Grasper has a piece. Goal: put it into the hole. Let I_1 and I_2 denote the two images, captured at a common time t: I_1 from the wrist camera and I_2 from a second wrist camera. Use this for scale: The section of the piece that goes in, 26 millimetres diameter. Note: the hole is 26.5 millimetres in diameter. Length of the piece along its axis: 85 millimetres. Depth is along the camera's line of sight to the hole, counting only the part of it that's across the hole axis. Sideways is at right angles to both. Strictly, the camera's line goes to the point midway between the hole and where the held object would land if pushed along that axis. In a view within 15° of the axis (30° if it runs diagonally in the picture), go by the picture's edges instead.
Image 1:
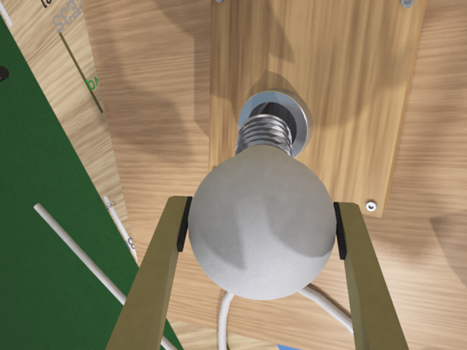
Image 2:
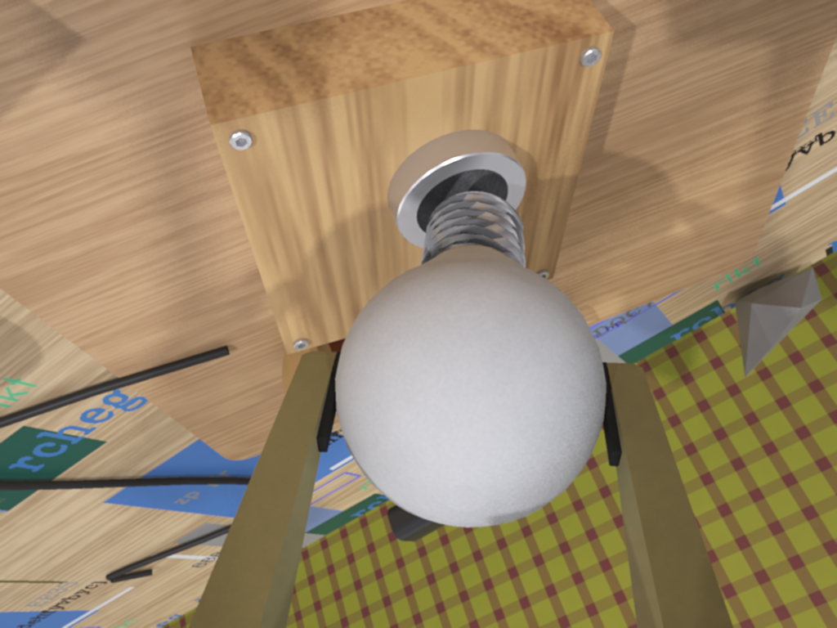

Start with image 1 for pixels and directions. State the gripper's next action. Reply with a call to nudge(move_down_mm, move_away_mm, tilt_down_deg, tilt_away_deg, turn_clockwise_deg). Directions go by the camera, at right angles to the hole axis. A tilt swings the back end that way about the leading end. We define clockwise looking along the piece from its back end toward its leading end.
nudge(-1.2, -0.2, -28, 7, 0)
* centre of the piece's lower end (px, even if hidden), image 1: (264, 135)
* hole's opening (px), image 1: (271, 128)
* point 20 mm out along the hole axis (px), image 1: (255, 138)
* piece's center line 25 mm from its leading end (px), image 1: (263, 168)
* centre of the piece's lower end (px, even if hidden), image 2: (474, 231)
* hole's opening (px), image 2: (462, 205)
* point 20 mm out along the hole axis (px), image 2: (489, 261)
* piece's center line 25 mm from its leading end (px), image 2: (472, 289)
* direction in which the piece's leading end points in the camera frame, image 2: [0.08, -0.64, 0.77]
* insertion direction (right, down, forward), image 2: [-0.31, -0.80, 0.51]
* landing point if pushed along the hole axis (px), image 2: (460, 203)
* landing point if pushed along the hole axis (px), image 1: (272, 130)
